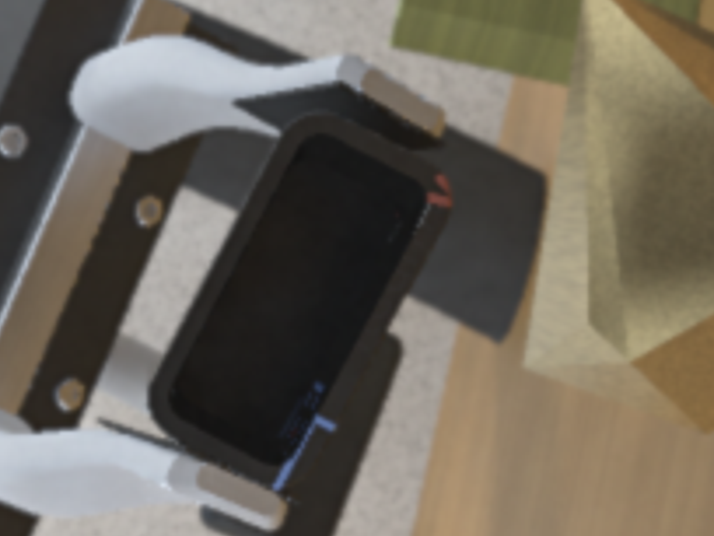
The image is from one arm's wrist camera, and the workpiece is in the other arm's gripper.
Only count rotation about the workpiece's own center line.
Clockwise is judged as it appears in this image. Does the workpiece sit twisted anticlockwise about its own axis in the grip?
No
